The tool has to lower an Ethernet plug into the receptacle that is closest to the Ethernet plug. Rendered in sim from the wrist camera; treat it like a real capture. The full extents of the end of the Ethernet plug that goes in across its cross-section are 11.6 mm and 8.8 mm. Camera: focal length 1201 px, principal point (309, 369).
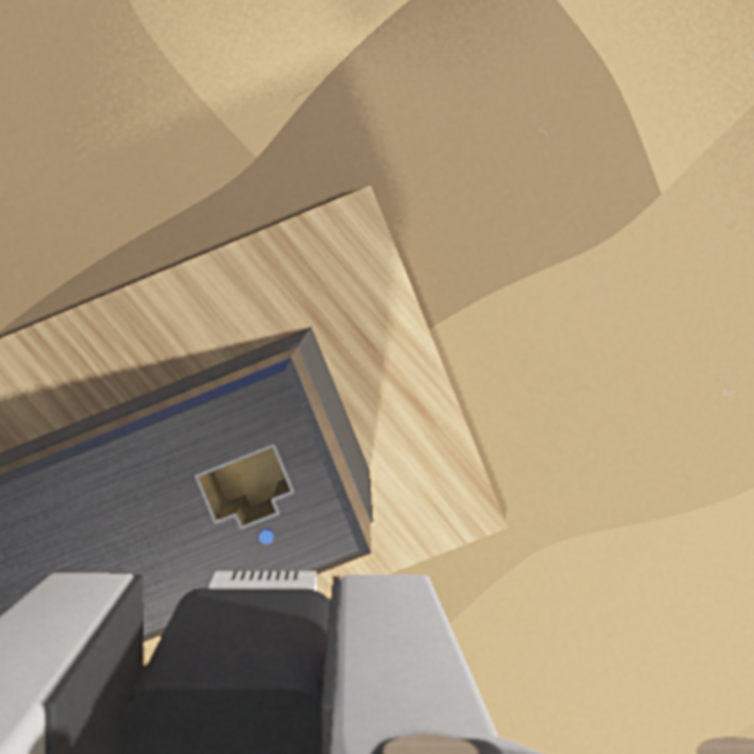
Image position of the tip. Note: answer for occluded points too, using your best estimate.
(266, 599)
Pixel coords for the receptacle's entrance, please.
(244, 484)
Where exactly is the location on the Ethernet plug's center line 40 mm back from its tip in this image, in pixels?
(230, 735)
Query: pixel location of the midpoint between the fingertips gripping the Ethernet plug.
(239, 707)
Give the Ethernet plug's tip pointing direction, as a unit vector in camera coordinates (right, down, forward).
[0.04, -0.09, 1.00]
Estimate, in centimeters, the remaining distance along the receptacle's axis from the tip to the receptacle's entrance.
Unclear when looking along the axis: about 3.1 to 5.1 cm. A look from the side would help.
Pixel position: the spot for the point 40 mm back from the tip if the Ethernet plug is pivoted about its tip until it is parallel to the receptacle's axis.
(230, 735)
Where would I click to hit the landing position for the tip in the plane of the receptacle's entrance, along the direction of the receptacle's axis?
(288, 518)
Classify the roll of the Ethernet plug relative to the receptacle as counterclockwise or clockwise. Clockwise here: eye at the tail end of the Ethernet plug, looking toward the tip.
Clockwise
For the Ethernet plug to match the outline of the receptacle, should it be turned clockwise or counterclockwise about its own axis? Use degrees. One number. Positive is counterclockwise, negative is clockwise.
+21.8
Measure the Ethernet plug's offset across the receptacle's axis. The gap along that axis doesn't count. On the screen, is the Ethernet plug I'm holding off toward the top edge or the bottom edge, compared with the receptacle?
bottom
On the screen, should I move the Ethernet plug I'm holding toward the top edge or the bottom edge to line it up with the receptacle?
top
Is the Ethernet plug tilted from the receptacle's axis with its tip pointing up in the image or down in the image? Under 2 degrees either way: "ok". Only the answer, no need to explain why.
ok
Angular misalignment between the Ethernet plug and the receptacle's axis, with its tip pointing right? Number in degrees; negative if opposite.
0.0
